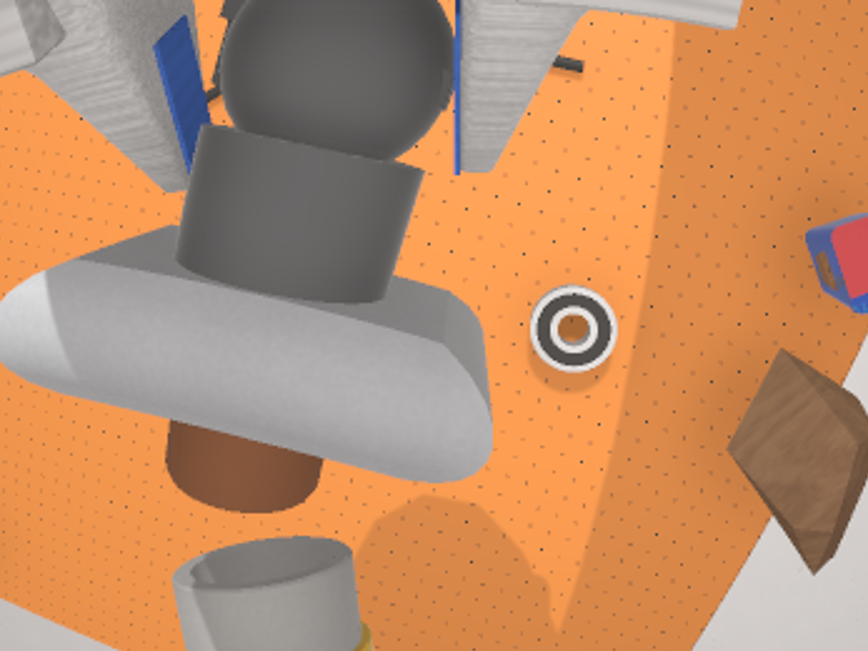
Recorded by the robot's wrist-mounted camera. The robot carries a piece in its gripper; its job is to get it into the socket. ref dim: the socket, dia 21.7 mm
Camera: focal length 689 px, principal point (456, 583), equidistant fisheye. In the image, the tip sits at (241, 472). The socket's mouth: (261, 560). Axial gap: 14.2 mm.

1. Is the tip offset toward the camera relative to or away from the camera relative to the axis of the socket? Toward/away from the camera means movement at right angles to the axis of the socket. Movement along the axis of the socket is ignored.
toward
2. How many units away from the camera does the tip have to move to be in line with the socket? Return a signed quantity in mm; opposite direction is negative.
6
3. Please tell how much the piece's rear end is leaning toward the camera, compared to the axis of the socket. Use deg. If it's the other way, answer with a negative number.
23
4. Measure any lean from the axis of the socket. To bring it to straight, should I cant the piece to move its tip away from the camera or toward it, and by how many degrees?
Tip toward the camera, 23°
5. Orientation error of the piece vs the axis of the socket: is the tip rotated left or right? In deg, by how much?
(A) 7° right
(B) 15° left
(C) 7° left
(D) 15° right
B
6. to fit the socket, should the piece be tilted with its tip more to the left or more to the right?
right
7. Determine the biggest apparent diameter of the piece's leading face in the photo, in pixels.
146
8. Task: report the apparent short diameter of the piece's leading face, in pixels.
73
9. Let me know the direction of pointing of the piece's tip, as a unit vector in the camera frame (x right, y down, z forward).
[-0.30, 0.78, 0.55]
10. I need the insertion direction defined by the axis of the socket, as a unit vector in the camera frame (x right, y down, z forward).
[0.07, 0.95, 0.32]
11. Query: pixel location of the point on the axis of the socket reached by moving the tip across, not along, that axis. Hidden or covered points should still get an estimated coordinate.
(248, 466)
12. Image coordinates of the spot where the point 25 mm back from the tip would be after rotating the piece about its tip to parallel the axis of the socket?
(223, 290)
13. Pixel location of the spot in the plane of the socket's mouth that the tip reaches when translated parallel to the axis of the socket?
(255, 571)
